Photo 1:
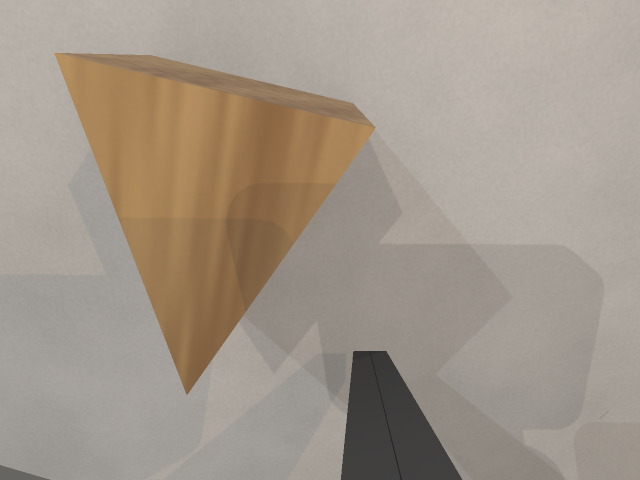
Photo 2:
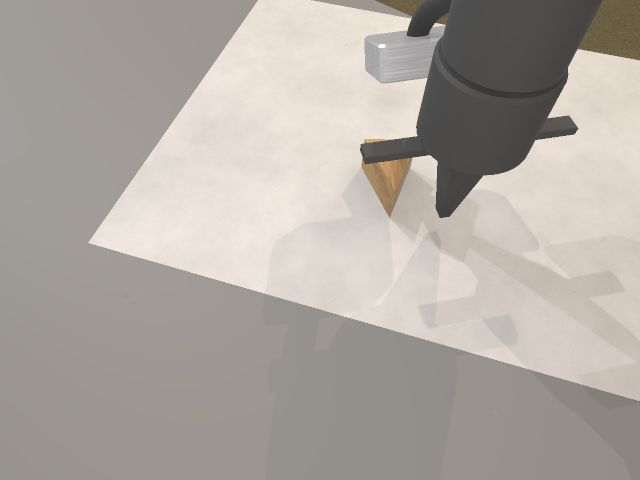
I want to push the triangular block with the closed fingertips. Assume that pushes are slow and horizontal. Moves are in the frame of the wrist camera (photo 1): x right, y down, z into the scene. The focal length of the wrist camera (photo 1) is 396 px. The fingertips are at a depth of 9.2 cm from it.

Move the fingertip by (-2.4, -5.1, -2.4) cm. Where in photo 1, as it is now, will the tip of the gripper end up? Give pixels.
(247, 108)

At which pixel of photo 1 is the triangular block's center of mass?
(228, 185)

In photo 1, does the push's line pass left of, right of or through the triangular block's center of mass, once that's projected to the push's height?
Right of it

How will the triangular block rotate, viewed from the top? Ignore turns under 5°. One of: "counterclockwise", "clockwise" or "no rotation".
counterclockwise
